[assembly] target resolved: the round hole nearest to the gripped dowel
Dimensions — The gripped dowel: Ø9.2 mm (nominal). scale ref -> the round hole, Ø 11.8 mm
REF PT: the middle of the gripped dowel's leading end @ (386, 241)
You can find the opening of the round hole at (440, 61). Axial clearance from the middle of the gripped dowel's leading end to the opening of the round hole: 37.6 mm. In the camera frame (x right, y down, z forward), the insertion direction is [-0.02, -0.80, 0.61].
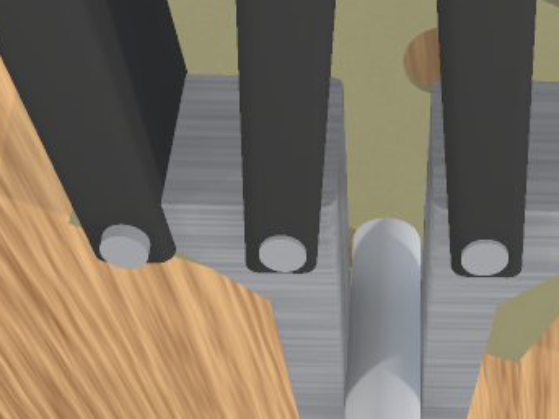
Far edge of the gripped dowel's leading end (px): (388, 264)
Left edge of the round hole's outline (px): (403, 63)
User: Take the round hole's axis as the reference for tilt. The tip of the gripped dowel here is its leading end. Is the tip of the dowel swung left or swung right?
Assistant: It's swung right.
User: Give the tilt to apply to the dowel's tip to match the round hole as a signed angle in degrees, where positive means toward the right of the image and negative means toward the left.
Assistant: -2°
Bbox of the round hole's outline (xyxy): [403, 27, 478, 94]
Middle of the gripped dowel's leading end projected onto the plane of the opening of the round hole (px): (384, 79)
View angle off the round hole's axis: 33 deg
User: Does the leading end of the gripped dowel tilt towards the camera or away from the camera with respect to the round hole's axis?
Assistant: Towards
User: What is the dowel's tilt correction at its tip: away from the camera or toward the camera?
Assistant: The tip needs 4° away from the camera.
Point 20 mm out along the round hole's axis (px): (446, 142)
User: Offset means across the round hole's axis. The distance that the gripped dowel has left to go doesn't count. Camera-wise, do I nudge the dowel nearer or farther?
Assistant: nearer
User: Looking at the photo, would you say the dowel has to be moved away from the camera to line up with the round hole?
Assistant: No
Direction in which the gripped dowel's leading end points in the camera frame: [0.01, -0.83, 0.55]
